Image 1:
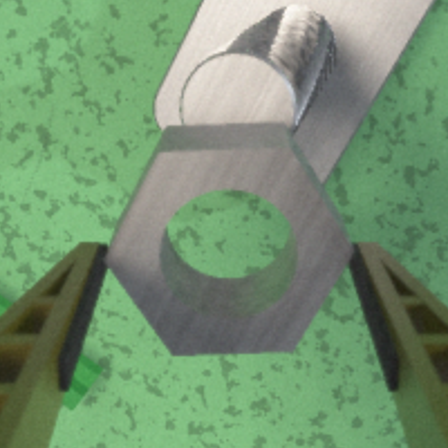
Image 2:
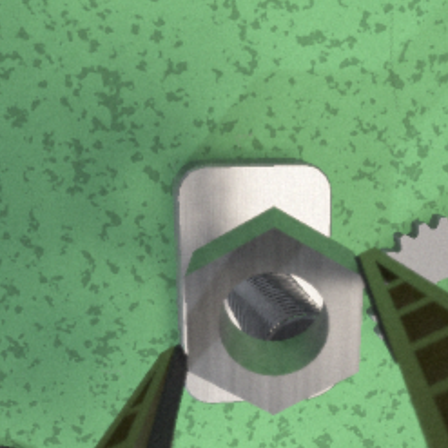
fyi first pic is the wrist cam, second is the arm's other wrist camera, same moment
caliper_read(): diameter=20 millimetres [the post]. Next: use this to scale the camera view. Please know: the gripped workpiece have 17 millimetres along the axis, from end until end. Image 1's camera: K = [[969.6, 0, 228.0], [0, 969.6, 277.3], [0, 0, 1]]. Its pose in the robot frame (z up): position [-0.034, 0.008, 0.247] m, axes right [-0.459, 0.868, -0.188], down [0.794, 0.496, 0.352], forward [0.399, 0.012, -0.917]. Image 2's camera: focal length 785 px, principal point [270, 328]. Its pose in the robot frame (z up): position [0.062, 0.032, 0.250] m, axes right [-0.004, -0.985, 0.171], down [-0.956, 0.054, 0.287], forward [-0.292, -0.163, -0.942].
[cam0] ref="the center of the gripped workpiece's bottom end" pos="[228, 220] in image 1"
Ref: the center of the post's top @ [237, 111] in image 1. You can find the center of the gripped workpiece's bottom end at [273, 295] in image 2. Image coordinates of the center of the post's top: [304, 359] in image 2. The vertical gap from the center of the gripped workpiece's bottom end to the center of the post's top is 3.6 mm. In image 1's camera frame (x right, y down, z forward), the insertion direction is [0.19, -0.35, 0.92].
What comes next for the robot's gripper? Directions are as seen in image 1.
Swing the gripped workpiece's tail end 10.9 degrees to the left, pivoting on its leading end. Shift the gripped workpiece 0.7 mm to the right and 17.2 mm toward the top of the picture. Then slide it straight on.
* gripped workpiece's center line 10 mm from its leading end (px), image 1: [228, 240]
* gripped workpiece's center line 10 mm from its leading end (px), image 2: [273, 312]
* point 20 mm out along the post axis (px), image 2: [327, 393]
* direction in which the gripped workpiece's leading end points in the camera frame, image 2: [0.00, -0.37, 0.93]
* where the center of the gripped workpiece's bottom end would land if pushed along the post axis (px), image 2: [270, 290]
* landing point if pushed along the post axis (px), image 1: [232, 213]
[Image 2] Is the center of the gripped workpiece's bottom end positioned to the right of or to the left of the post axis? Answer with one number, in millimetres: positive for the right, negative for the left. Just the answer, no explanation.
-7.5
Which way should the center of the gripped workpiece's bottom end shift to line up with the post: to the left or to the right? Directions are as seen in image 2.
right
